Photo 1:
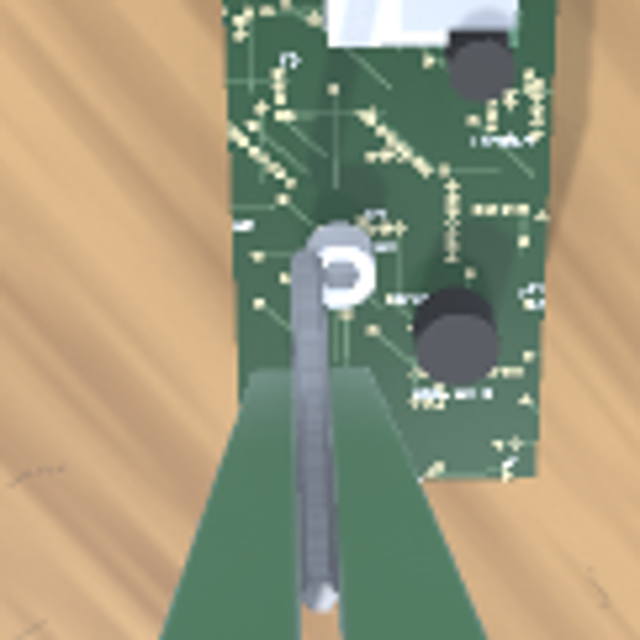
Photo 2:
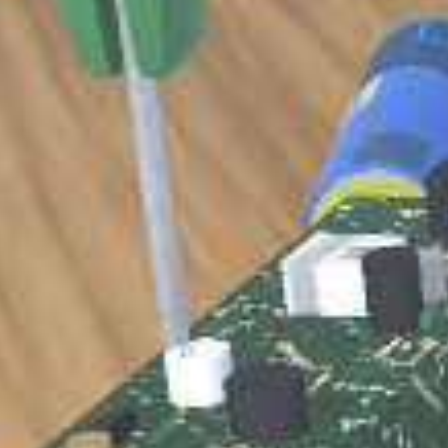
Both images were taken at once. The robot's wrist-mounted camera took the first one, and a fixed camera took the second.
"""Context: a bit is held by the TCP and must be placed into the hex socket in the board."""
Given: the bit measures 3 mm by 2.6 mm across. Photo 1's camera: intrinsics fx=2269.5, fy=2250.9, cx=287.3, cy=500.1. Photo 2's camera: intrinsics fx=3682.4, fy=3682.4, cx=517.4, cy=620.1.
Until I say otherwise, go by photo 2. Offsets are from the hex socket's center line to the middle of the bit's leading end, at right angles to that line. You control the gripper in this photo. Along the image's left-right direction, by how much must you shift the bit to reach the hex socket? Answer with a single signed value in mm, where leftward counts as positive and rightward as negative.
-2 mm
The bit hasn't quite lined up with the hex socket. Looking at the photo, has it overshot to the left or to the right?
It has overshot to the left.
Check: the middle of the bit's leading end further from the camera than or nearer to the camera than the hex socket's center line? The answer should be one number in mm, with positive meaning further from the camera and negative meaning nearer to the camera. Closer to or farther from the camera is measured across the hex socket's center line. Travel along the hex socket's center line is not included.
3
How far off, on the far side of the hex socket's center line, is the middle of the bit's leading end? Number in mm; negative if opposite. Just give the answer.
3
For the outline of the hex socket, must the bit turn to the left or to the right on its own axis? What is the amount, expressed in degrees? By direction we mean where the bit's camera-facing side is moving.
Unclear from this view: somewhere between 30° left and 11° right. A closer look or another angle would help.
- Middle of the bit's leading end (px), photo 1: [307, 261]
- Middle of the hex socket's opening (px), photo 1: [340, 276]
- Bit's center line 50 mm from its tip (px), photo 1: [318, 572]
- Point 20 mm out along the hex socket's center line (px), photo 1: [347, 385]
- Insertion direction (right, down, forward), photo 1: [-0.01, -0.55, 0.84]
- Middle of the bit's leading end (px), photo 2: [176, 342]
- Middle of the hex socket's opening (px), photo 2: [196, 351]
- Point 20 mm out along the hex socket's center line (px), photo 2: [170, 156]
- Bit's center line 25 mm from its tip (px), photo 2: [142, 98]
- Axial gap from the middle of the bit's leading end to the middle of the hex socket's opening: 0 mm
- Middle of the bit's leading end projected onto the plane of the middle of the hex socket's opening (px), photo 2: [176, 343]
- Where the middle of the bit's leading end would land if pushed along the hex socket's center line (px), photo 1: [307, 260]
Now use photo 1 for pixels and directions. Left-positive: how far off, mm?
3 mm
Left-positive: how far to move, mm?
-3 mm
